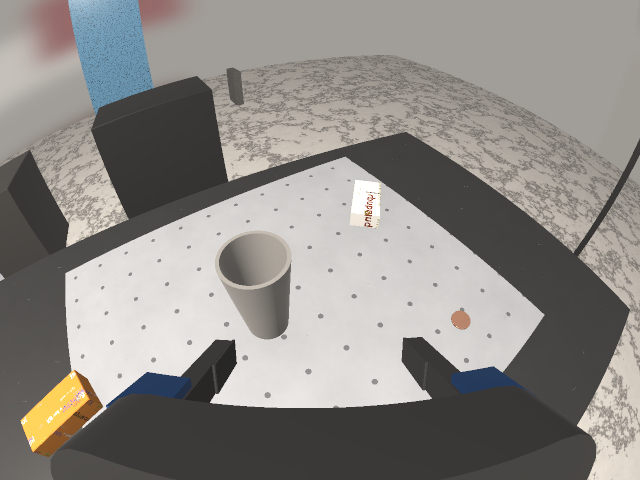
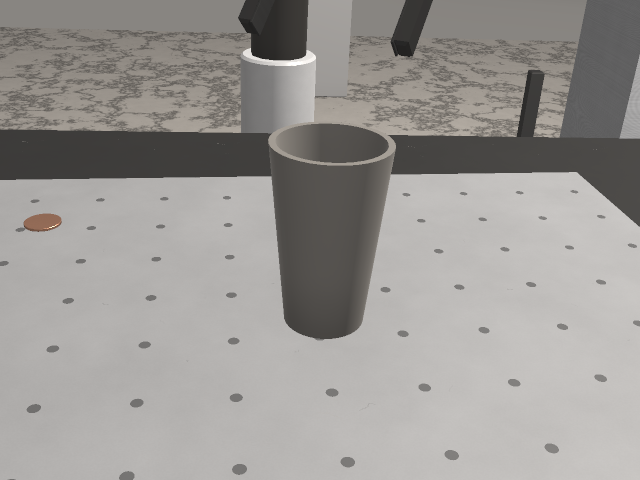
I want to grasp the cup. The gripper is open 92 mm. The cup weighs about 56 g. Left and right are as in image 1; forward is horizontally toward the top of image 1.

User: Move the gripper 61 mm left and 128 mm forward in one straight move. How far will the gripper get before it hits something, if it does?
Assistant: All the way
